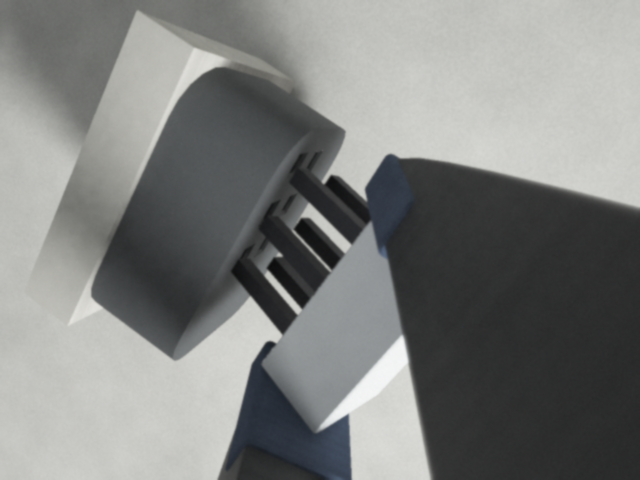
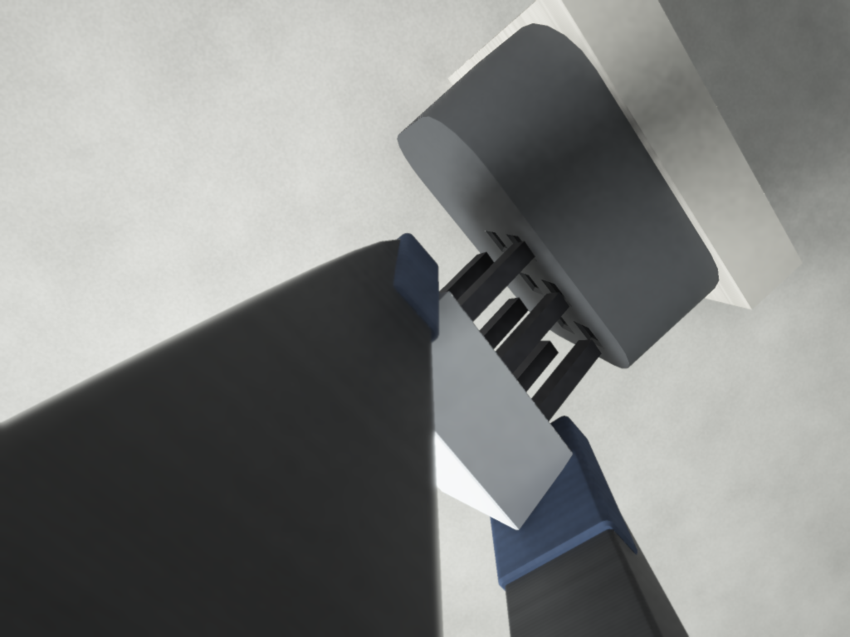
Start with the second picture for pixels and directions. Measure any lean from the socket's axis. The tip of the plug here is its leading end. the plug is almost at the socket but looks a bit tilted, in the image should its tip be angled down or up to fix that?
its tip should be angled down.

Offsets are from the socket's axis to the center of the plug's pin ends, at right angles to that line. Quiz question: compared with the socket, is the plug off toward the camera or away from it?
Toward it

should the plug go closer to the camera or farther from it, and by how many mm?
farther from the camera, 4.1 mm

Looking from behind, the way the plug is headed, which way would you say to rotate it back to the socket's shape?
Clockwise.

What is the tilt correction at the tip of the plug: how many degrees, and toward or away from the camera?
21° toward the camera

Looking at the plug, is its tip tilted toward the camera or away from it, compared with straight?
away

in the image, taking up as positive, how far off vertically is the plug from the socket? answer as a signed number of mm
-1.4 mm

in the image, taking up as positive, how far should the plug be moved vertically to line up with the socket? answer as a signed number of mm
+1.4 mm

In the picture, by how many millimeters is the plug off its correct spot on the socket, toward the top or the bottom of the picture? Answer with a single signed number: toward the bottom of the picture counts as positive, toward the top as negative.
+1.4 mm
